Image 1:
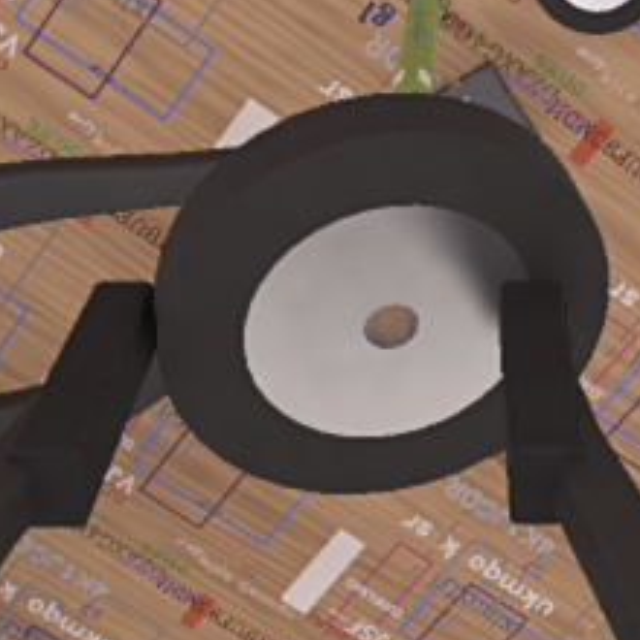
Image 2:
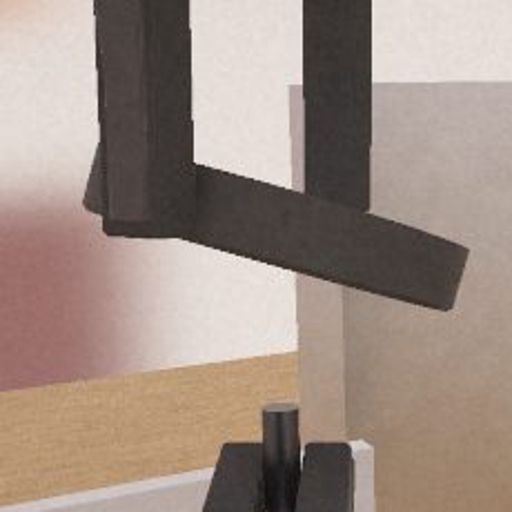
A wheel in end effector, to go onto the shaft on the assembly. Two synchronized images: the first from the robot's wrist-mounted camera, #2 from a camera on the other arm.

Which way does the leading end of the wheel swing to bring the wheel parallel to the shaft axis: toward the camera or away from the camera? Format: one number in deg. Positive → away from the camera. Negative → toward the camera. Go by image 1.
10
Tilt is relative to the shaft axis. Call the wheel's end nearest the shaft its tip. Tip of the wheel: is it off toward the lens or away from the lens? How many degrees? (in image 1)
Toward the lens, 10°
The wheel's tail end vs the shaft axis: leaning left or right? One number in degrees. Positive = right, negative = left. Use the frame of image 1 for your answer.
15
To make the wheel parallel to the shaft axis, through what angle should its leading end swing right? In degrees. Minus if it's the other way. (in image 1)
15
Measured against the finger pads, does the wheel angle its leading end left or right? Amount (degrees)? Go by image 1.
left, 13°
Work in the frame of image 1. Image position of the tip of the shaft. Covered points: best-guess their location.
(395, 211)
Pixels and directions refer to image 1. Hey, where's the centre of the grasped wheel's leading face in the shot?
(377, 279)
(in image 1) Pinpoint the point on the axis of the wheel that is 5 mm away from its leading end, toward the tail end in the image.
(385, 303)
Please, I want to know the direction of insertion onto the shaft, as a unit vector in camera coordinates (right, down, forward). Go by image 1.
[0.00, -0.32, 0.95]
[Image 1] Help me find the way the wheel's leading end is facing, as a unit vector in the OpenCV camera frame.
[-0.23, -0.50, 0.83]
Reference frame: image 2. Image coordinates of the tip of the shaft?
(280, 407)
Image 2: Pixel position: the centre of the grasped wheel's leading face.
(270, 261)
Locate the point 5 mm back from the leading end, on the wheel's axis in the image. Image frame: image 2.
(279, 228)
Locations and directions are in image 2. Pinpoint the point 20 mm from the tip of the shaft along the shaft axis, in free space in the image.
(275, 275)
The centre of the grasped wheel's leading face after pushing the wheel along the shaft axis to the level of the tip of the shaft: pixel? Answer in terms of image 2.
(275, 408)
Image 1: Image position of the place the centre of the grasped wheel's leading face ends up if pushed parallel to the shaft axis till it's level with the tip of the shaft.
(388, 209)
